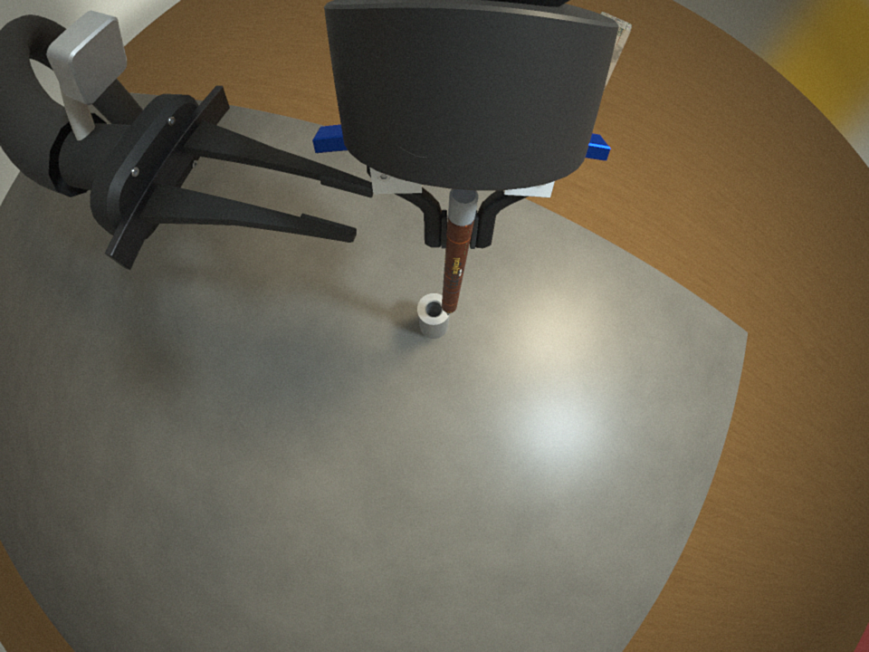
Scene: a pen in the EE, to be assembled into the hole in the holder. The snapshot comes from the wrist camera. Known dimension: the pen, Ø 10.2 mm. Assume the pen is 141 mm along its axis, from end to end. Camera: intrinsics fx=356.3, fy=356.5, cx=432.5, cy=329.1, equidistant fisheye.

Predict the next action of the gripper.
Move the pen 0.0105 m left and 0.0074 m to the far side. Then slide it straight in.
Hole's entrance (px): (433, 308)
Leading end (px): (448, 314)
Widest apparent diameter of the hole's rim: 16 px
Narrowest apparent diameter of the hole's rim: 16 px
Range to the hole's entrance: 26.5 cm
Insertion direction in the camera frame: [0.01, 0.24, 0.97]
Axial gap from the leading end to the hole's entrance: 0.0114 m
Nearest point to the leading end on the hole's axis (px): (433, 304)
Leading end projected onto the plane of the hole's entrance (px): (447, 319)
